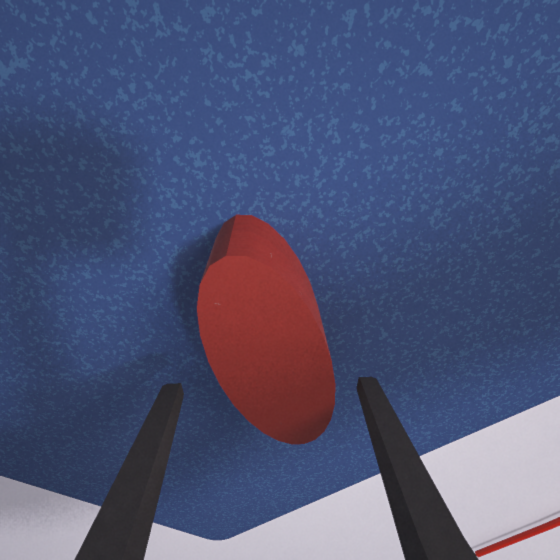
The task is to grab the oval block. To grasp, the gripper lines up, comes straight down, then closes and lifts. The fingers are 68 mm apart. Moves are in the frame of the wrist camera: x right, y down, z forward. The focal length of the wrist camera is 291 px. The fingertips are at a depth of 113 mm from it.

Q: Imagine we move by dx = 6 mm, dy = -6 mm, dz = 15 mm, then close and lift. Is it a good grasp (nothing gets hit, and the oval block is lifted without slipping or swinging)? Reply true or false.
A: true
